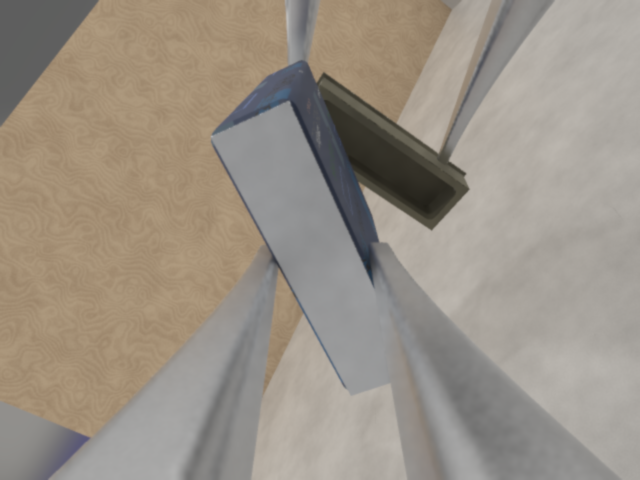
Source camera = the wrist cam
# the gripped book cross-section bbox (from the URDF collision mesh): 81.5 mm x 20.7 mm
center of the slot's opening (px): (380, 163)
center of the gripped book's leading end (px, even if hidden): (321, 153)
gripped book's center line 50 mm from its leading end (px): (322, 188)
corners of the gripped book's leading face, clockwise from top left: (264, 78), (304, 59), (371, 219), (337, 233)
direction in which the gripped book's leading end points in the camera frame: [0.00, -0.43, 0.90]
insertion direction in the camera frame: [0.09, -0.49, 0.87]
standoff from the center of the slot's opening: 14.2 mm
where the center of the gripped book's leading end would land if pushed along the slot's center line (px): (324, 144)
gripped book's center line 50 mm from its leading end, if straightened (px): (310, 197)

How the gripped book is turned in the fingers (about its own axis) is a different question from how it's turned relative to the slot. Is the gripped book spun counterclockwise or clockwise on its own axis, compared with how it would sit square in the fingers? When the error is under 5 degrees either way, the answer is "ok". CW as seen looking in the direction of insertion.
counterclockwise

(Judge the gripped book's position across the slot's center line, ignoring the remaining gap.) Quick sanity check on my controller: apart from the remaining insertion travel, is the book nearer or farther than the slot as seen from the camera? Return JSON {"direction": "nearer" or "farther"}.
{"direction": "nearer"}

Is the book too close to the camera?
Yes.

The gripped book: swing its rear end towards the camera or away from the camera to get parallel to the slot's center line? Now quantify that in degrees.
away, 4.4 degrees

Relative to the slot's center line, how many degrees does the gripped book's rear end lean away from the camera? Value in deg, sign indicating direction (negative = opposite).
-4.4

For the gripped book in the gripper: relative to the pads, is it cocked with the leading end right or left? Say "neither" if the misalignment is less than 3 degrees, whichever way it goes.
neither

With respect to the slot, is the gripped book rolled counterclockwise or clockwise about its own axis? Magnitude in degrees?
clockwise, 32.8 degrees
